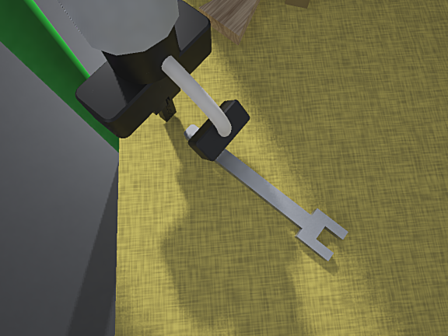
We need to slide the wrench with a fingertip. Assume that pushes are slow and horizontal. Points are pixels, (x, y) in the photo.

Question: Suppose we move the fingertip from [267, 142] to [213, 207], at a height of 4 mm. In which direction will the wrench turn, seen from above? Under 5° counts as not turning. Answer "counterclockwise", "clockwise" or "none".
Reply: counterclockwise
